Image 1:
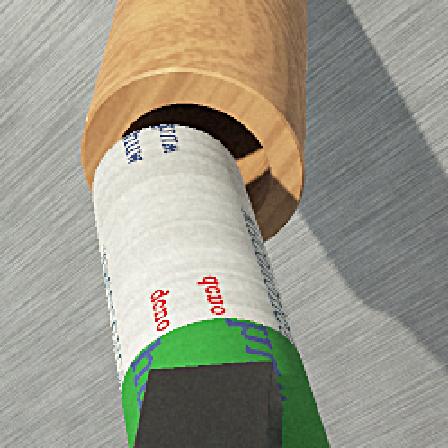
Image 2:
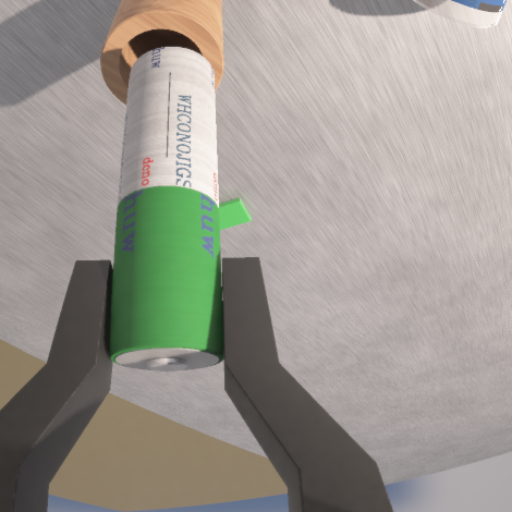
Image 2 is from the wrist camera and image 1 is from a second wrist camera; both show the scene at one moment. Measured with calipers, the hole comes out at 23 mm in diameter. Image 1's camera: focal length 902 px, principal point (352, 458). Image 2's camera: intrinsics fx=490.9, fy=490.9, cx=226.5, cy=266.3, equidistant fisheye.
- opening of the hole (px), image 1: (194, 173)
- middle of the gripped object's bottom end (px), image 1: (169, 192)
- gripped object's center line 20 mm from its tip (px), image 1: (190, 281)
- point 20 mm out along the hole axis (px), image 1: (182, 262)
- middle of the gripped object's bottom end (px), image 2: (172, 76)
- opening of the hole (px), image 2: (161, 66)
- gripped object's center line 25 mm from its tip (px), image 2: (169, 156)
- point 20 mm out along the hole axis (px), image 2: (154, 108)
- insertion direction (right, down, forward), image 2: [-0.02, -0.80, 0.60]
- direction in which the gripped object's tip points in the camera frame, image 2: [-0.04, -0.92, 0.39]
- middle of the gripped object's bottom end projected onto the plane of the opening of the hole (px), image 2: (174, 59)
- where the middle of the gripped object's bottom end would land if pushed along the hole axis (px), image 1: (175, 154)
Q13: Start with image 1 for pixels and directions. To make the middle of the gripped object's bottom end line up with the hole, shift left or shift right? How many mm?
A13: 3 mm right
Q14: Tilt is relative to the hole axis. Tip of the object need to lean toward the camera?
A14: Yes
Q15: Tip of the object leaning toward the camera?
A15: No
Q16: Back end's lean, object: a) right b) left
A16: a
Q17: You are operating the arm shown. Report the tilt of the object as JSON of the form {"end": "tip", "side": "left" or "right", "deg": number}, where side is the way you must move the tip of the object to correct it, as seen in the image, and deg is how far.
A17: {"end": "tip", "side": "right", "deg": 12.5}
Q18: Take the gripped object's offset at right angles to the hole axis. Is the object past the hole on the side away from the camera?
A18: No
